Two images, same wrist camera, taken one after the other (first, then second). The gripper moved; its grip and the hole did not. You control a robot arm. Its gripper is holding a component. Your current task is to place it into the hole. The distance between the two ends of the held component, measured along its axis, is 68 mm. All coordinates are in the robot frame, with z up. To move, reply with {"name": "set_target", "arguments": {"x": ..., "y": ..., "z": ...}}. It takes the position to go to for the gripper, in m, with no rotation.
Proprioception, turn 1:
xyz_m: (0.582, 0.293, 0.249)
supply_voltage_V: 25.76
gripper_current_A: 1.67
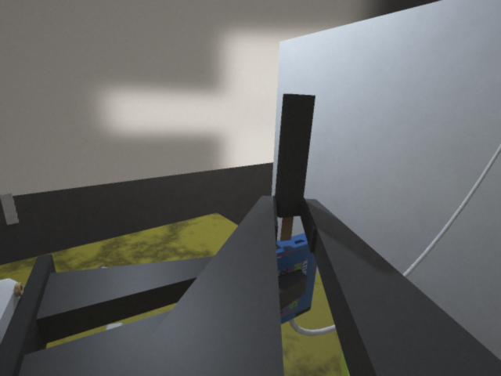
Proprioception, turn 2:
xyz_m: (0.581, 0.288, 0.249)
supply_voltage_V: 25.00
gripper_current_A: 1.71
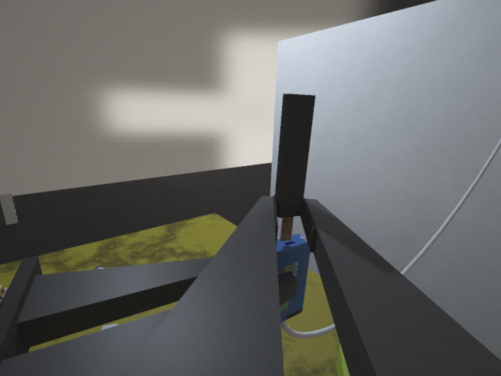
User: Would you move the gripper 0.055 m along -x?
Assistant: {"name": "set_target", "arguments": {"x": 0.526, "y": 0.288, "z": 0.249}}

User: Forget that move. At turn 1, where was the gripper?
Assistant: (0.582, 0.293, 0.249)
